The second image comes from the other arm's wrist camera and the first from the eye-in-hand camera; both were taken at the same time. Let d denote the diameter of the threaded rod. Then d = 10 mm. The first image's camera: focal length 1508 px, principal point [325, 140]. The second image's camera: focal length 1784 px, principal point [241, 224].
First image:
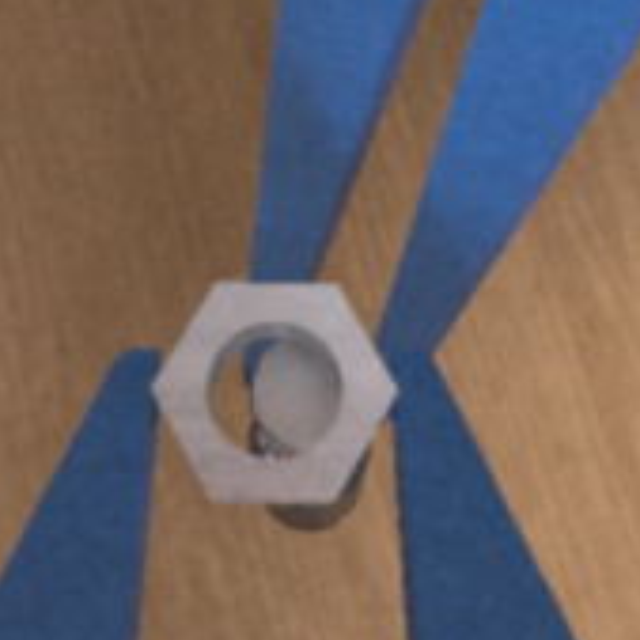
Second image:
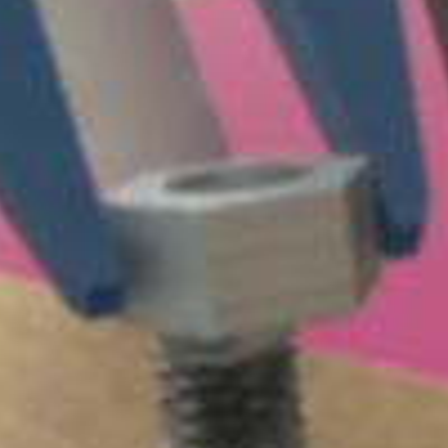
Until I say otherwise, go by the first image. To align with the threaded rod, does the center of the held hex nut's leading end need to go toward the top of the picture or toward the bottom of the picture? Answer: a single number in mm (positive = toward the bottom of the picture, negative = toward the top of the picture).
-1
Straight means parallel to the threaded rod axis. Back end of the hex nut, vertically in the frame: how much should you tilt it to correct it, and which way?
2°, up
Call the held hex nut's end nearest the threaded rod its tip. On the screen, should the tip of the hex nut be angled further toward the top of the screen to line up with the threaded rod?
No
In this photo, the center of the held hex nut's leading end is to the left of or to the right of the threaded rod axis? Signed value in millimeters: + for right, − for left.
-3
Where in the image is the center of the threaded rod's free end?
[308, 390]
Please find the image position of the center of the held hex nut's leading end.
[276, 401]
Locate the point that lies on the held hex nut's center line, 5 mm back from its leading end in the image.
[275, 394]
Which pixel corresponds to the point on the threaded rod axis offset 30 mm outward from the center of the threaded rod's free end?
[307, 320]
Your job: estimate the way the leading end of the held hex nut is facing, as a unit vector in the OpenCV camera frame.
[-0.02, 0.27, 0.96]
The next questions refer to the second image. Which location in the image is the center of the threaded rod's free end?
[222, 332]
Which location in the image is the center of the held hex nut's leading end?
[253, 303]
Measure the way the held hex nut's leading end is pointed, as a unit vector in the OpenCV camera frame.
[0.12, 0.97, 0.19]
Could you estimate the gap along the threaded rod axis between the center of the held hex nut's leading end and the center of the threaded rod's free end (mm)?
1 mm
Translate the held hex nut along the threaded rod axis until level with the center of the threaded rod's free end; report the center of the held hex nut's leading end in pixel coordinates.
[255, 321]
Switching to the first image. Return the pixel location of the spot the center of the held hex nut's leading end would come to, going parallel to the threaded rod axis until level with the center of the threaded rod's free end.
[276, 403]
